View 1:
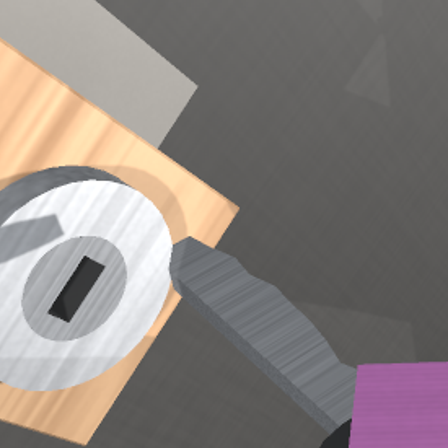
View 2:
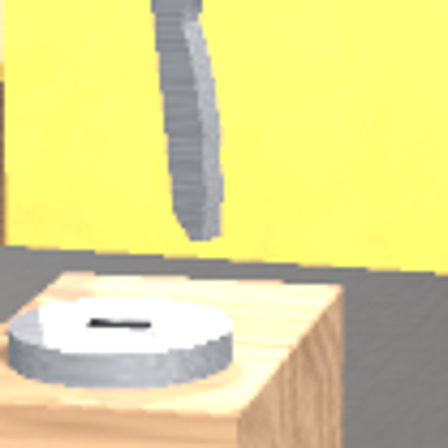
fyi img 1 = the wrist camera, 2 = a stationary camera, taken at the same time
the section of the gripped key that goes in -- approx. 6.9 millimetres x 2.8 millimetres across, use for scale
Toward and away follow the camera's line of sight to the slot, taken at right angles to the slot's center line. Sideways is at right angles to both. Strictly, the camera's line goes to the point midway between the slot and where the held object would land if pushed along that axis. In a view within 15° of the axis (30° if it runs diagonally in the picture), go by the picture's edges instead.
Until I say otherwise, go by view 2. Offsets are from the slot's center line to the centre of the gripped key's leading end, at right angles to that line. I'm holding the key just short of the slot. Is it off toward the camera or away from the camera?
It's off toward the camera.

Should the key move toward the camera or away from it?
away

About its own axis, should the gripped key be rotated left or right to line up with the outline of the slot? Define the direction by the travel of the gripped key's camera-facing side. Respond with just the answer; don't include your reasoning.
Right

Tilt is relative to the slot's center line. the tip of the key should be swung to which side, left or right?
left

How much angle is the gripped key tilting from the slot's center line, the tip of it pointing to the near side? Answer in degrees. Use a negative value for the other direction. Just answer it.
+1.5

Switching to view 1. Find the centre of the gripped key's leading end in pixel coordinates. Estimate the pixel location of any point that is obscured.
(183, 250)

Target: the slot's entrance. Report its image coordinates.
(76, 289)

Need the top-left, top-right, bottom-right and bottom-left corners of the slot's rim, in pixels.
(84, 255), (105, 266), (68, 322), (46, 312)

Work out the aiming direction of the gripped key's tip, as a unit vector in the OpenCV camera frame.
[-0.66, -0.53, 0.53]

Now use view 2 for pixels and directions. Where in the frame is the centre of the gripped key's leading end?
(205, 239)

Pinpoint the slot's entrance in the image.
(118, 324)

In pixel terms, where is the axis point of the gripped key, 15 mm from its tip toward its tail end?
(192, 109)

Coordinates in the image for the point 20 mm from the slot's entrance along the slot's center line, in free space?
(116, 155)

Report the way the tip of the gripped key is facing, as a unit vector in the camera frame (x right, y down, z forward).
[0.14, 0.97, 0.20]

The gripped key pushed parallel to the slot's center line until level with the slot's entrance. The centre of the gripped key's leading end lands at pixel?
(206, 328)

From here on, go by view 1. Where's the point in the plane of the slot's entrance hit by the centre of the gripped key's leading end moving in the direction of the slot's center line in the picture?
(126, 211)

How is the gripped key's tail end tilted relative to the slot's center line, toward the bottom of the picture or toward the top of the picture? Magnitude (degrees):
Down, 5.5°

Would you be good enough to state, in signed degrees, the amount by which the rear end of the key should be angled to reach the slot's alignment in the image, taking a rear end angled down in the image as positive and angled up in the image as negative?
-5.5°
